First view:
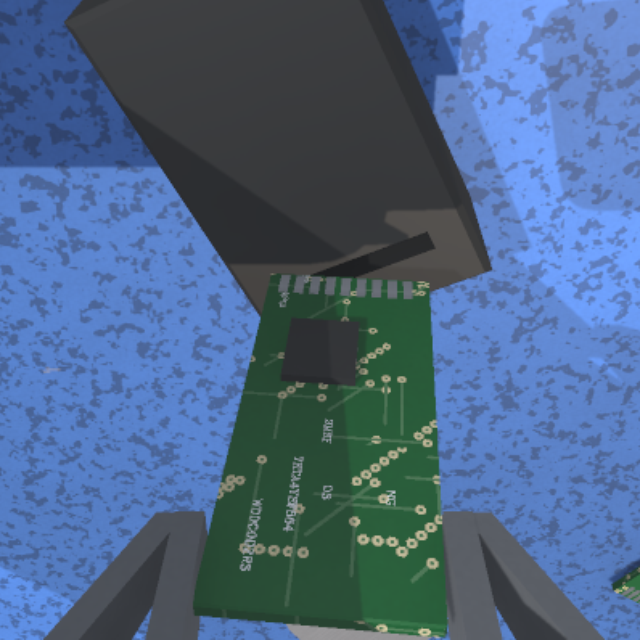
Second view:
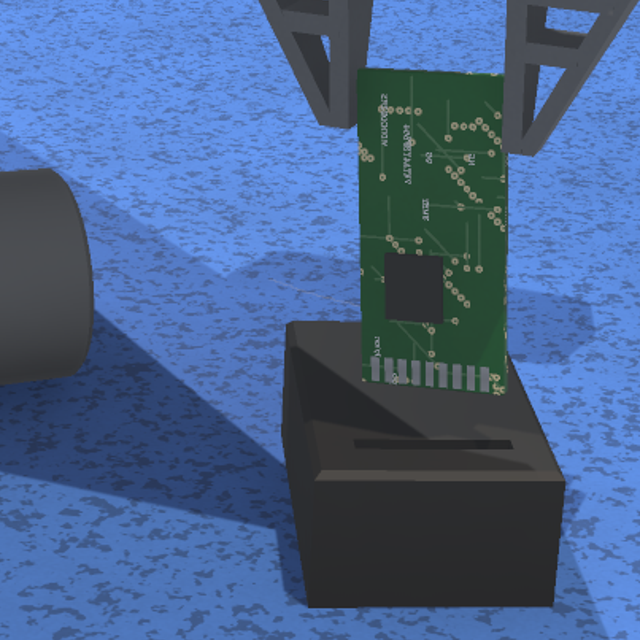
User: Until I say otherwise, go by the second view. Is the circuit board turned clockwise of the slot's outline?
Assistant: Yes.

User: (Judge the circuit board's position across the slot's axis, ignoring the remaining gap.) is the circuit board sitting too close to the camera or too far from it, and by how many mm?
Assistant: too far from the camera, 4 mm

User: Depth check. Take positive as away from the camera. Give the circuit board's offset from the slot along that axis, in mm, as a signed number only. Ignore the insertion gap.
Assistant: +4

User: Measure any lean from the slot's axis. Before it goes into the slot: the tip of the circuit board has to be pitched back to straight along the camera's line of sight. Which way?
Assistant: Away from the lens

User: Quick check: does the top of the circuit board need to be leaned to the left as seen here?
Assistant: No.

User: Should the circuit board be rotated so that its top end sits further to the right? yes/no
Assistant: yes

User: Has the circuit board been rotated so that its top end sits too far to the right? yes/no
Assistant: no
